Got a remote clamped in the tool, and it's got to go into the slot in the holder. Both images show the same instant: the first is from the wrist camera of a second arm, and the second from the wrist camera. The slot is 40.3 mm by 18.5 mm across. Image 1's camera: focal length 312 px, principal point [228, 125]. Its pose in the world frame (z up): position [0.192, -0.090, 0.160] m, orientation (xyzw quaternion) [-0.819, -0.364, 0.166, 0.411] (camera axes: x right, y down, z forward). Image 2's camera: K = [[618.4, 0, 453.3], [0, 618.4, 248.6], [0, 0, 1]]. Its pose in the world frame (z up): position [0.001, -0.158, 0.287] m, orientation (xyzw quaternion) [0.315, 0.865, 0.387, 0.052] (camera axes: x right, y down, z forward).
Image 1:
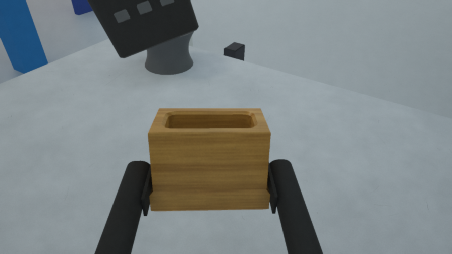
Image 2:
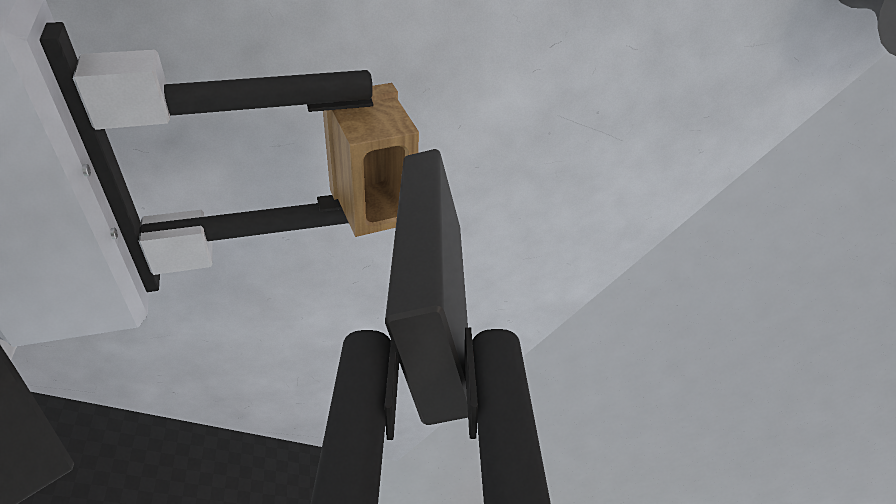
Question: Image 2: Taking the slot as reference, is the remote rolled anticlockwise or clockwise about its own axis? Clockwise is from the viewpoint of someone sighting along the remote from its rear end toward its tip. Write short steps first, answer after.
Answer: Across its tip, its midline runs from [417, 197] to [448, 190]
Matched to the slot, that would run from [416, 194] to [448, 194]
So it's rolled about 14° anticlockwise
=> anticlockwise
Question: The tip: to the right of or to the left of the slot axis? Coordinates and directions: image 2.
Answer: right
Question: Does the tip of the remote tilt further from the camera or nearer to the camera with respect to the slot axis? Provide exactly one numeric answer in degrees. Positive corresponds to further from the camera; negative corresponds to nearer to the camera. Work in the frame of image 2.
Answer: 23
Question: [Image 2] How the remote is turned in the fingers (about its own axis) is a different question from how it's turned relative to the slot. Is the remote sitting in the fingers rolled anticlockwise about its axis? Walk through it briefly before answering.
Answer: Across its tip, its midline runs from [417, 197] to [448, 190]
Square in the fingers, that would run from [416, 194] to [448, 194]
So it's rolled about 14° anticlockwise
=> yes
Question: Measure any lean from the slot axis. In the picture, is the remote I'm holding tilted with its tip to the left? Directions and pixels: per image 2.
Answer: No
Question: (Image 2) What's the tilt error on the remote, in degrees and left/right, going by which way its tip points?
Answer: 14° right
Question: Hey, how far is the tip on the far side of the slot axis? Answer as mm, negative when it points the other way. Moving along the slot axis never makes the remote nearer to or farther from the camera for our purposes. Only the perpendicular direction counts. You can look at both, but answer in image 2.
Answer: -17.7
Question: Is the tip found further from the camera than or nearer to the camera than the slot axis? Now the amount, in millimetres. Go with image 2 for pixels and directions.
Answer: 17.7 mm nearer
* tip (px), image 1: [158, 38]
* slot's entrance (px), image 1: [210, 119]
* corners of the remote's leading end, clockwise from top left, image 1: [120, 46], [191, 18], [197, 29], [122, 59]
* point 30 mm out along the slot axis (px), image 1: [209, 53]
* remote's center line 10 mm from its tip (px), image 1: [149, 17]
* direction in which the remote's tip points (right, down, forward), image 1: [0.22, 0.67, 0.70]
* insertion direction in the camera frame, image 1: [-0.02, 0.92, 0.39]
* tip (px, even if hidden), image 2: [432, 194]
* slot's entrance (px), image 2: [385, 187]
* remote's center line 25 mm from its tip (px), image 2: [432, 224]
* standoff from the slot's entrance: 35.4 mm
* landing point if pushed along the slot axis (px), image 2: [401, 142]
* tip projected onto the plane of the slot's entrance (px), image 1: [163, 113]
